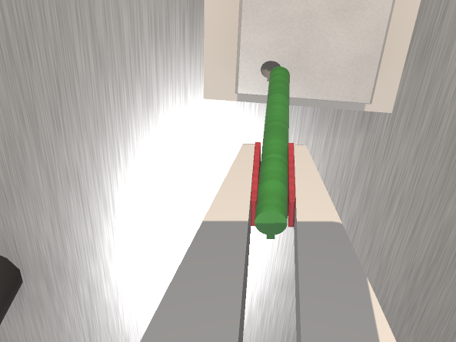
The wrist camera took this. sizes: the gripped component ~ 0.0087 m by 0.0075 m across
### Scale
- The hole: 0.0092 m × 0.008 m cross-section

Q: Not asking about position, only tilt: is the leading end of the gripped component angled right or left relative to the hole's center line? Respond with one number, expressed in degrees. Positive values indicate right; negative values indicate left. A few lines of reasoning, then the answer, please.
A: Leading end at (279, 75)
50 mm back along its center line: (274, 158)
If it were straight, that would be at (278, 168)
The difference has a component of 4.3 px left
At about 3.62 px/mm, that's 4.3 / 3.62 = 1.2 mm
Its rear end leans asin(1.2 / 50) = 1° that way, so its leading end points right
So: 1
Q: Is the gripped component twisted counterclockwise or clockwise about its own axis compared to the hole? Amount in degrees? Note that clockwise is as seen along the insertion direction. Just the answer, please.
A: 4 degrees counterclockwise
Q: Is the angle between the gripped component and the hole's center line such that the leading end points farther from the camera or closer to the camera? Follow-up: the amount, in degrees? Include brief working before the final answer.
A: Leading end at (279, 75)
50 mm back along its center line: (274, 158)
If it were straight, that would be at (278, 168)
The difference has a component of 9.5 px closer to the camera
At about 2.75 px/mm, that's 9.5 / 2.75 = 3.5 mm
Its rear end leans asin(3.5 / 50) = 4° that way, so its leading end points farther from the camera
So: 4 degrees farther
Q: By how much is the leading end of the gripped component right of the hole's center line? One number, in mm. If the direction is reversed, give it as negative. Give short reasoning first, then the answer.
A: Leading end at (279, 75), hole at (271, 69)
Gap along the axis ≈ 3.8 mm
Pushed straight in, it lands at (279, 70)
Its miss has a component of 8.7 px right
Scale that way ≈ 2.64 px/mm
Offset = 8.7 / 2.64 = 3.3 mm
So: 3.3
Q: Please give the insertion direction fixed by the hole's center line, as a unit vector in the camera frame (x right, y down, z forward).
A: [0.00, -0.50, 0.87]
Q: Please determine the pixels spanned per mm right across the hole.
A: 2.6
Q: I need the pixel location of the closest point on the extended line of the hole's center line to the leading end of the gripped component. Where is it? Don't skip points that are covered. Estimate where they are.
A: (270, 75)
